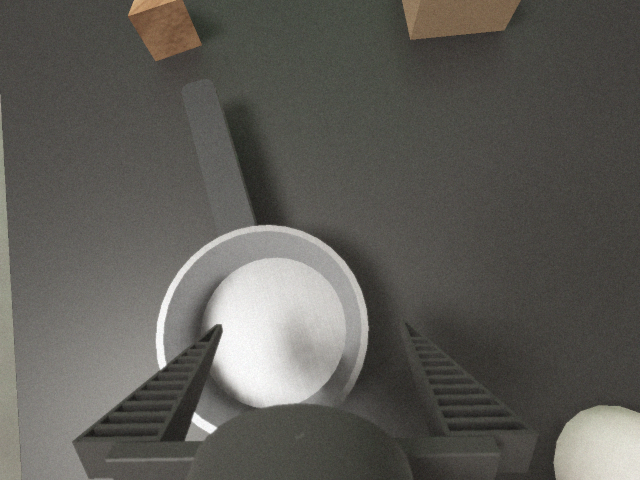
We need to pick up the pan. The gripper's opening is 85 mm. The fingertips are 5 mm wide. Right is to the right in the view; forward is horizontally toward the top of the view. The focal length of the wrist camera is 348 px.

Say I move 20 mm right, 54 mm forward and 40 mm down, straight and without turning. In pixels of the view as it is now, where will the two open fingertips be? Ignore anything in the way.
(279, 244) and (413, 239)

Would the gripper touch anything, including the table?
Yes.

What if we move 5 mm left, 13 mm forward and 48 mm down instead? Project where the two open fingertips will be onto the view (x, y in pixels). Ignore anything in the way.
(239, 310) and (376, 307)

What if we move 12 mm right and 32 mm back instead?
(243, 400) and (431, 396)
